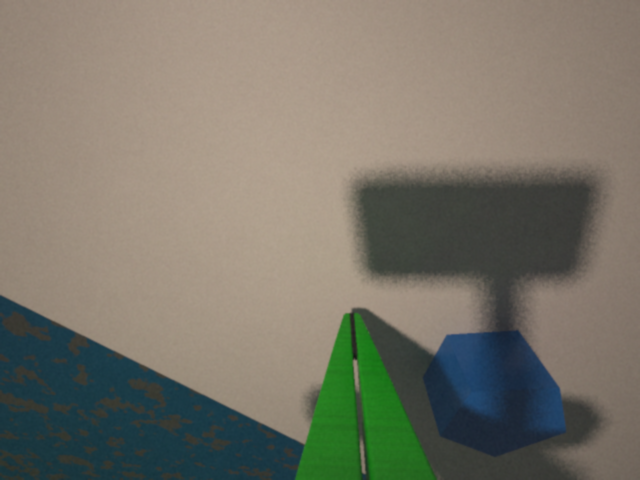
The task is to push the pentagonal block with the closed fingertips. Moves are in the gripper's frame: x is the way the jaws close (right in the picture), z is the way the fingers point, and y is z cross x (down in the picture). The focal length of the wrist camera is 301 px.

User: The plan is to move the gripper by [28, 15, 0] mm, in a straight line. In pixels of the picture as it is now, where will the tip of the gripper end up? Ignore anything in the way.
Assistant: [413, 343]

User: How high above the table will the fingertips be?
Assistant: 9 mm

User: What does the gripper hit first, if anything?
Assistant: Nothing
